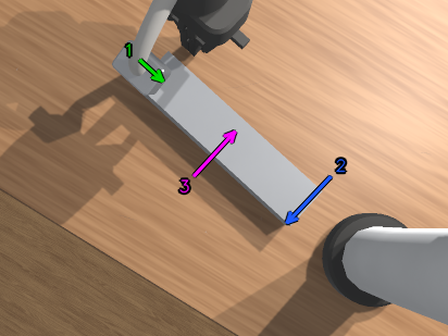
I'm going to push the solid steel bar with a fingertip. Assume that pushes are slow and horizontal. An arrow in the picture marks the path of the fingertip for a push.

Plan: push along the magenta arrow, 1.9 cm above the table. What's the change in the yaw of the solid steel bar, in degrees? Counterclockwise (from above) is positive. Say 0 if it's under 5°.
0
